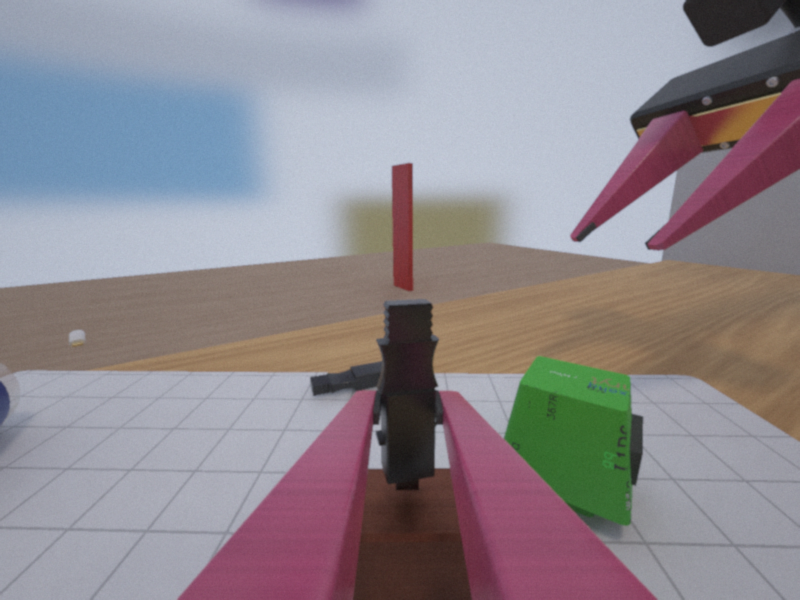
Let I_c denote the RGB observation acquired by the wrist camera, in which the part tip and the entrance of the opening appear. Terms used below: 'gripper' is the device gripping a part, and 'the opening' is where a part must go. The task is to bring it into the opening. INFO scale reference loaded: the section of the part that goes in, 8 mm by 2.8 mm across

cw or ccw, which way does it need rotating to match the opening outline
cw
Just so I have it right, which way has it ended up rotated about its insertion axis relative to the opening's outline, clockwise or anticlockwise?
Anticlockwise
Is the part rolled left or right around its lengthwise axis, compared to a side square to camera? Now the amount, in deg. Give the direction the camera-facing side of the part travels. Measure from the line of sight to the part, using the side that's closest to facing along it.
15° right
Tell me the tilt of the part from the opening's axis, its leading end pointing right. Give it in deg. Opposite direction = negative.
-1
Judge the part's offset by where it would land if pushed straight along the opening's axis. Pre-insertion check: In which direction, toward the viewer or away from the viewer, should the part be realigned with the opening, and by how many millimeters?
Away from the viewer, 1.4 mm
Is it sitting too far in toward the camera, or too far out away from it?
Too far in toward the camera
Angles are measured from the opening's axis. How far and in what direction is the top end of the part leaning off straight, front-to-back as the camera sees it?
4° away from the camera
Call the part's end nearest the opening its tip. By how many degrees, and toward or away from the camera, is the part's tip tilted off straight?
4 degrees, toward the camera.
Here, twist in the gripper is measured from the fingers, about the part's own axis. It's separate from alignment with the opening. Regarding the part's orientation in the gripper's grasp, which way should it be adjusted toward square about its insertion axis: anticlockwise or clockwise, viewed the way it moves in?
Clockwise
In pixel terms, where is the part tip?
(407, 482)
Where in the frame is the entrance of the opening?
(407, 486)
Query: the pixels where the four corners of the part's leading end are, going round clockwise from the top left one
(396, 482), (416, 478), (418, 483), (397, 487)
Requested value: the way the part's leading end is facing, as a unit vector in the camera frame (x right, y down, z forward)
[0.00, 0.98, 0.18]
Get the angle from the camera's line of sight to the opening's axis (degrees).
47
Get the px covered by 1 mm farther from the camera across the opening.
2.2
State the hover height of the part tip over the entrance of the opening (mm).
2.9
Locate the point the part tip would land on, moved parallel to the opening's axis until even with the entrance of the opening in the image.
(407, 489)
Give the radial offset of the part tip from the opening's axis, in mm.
1.4
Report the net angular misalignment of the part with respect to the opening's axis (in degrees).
4
